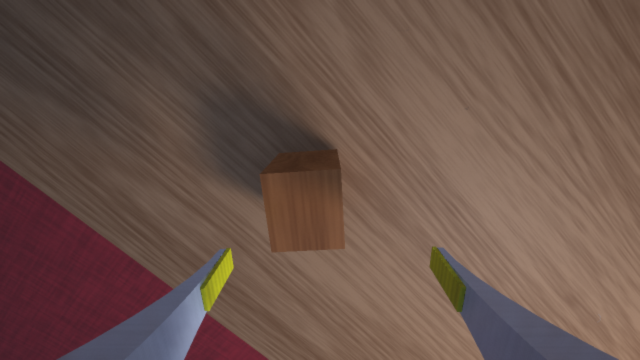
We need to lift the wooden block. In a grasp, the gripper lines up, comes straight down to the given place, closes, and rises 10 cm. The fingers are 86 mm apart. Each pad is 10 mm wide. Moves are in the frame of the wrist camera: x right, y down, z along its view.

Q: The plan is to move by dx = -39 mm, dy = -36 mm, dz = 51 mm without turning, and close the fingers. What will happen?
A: A finger hits the wooden block on the way in.
